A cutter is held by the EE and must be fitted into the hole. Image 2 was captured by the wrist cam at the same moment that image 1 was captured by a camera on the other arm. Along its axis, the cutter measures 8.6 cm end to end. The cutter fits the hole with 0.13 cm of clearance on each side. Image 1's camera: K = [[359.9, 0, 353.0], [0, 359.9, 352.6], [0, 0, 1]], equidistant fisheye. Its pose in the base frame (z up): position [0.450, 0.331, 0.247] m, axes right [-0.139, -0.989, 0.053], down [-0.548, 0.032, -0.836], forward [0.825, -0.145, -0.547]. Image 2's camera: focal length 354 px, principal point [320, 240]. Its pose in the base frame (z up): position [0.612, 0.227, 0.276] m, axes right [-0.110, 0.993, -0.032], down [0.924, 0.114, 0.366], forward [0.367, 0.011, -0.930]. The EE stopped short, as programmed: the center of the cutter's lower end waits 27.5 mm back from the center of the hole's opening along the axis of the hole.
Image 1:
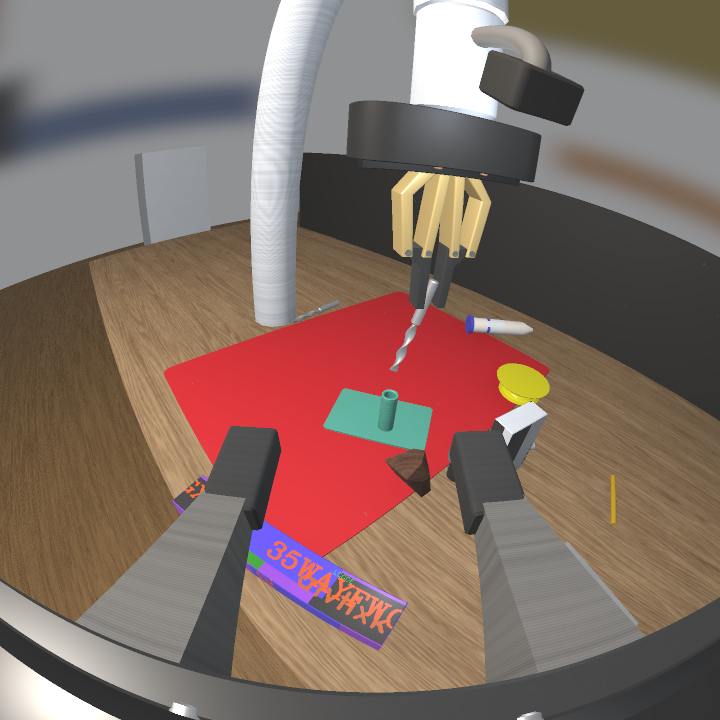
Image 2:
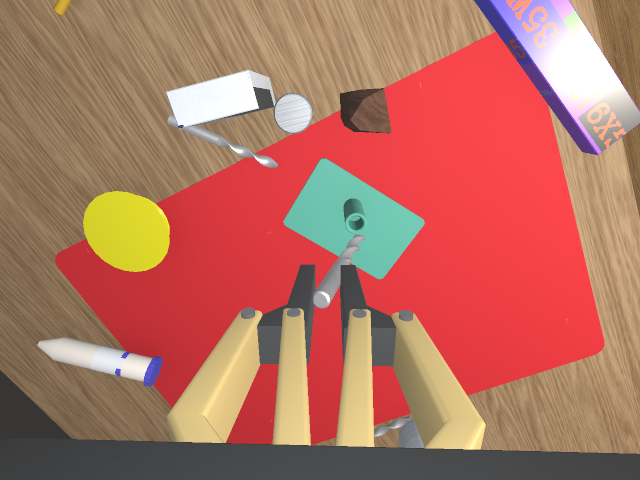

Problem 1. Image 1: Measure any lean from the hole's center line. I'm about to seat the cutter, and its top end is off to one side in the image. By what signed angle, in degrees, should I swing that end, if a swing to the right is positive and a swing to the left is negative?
-15°
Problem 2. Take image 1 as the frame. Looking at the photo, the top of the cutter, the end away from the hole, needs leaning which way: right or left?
left
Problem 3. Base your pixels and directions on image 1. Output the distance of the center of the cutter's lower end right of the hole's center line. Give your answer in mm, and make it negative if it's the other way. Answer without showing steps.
-0.3
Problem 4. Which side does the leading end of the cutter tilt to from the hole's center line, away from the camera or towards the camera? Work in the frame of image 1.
Towards
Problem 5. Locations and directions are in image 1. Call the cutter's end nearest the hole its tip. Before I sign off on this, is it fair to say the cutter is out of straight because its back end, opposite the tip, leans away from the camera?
Yes
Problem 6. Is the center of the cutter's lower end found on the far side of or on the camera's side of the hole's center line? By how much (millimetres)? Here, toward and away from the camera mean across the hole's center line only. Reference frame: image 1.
0.6 mm to the camera's side
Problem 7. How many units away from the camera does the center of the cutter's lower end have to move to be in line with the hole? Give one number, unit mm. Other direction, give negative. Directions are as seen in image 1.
0.6
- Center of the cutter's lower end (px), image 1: [393, 369]
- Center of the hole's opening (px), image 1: [390, 394]
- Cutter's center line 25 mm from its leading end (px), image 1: [404, 346]
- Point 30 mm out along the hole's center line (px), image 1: [394, 367]
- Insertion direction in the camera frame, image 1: [-0.05, 0.84, 0.55]
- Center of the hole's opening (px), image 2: [356, 223]
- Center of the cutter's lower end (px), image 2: [359, 237]
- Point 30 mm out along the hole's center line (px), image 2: [359, 239]
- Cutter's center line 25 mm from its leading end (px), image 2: [351, 250]
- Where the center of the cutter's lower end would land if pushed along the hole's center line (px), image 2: [356, 223]
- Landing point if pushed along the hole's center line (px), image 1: [389, 394]
